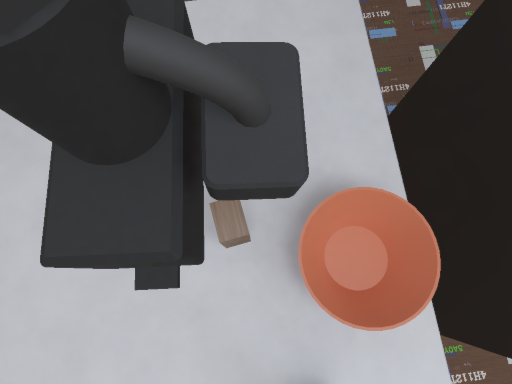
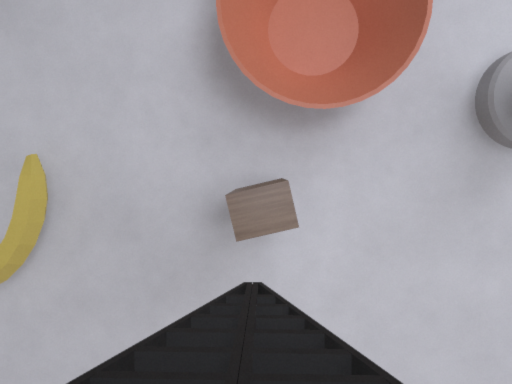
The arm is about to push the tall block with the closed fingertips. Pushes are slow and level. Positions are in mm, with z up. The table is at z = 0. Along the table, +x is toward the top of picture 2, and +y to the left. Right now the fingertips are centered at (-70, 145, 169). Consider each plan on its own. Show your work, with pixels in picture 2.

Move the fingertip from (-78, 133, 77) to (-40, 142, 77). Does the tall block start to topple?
Center of mass: (262, 205)
Path: (274, 255) to (261, 201)
The push is 77 mm up, and the edge of the base is 17 mm past the center of mass.
Tipping takes table friction over about 0.2, and most tables have more.
Answer: Yes.

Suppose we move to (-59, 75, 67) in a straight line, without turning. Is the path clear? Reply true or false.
Path of the gripper's tip: (252, 291) to (353, 226)
Height above the table: 169 mm to 67 mm
Nothing is in the way.
Answer: true
